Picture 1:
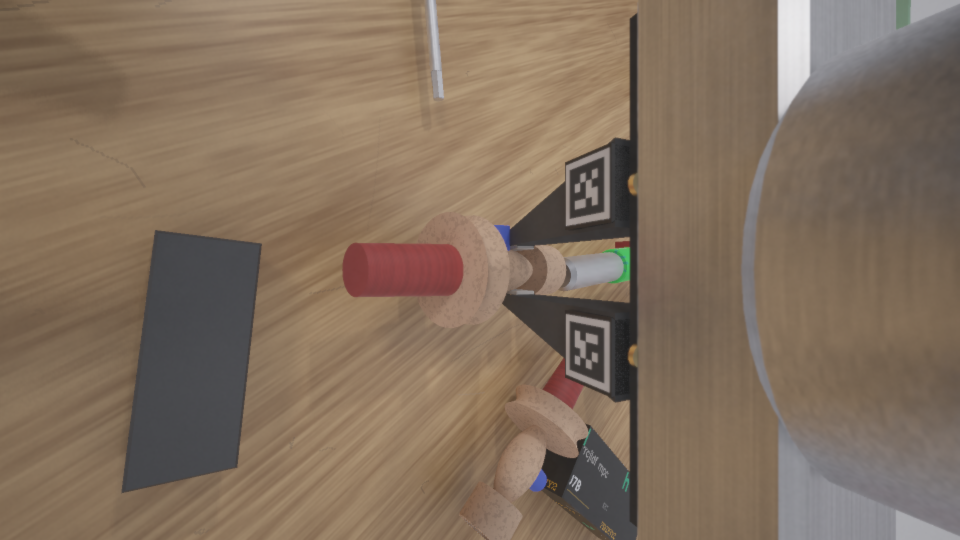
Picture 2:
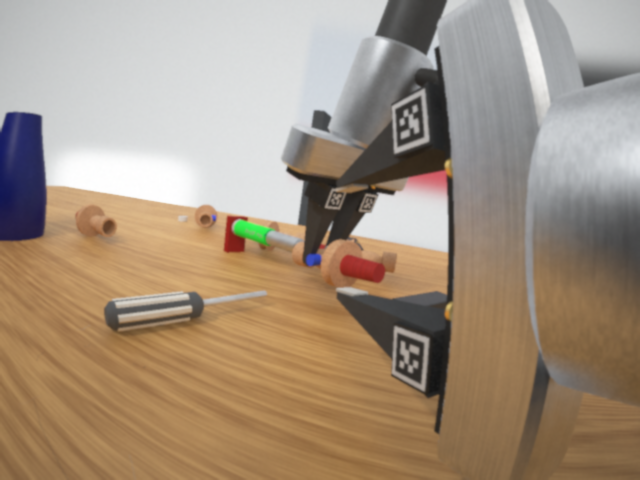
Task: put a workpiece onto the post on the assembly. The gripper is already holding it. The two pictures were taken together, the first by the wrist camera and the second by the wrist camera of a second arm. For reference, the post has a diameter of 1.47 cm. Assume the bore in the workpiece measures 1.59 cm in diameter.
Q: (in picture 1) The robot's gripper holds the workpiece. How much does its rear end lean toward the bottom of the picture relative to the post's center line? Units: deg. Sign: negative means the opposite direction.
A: -4.5
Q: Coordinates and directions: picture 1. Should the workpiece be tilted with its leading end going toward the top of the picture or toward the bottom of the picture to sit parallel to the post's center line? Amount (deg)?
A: up, 4.5 degrees
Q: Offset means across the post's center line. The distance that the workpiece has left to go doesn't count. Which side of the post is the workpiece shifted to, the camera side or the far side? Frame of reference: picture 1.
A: The far side, 4.4 mm.
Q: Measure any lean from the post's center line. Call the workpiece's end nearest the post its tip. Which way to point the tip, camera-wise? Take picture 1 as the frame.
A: Toward the camera.
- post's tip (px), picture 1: (560, 274)
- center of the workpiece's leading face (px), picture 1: (545, 270)
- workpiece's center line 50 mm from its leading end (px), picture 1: (459, 270)
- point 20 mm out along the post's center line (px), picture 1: (529, 279)
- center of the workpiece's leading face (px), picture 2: (301, 253)
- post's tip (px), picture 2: (300, 247)
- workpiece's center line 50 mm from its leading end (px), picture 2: (341, 263)
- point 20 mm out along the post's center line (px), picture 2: (316, 252)
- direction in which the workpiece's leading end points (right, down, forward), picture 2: [-0.67, -0.13, 0.73]
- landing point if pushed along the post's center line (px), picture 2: (298, 252)
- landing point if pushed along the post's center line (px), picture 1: (550, 269)
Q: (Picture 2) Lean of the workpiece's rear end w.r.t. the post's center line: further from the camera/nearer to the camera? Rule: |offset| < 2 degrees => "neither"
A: nearer
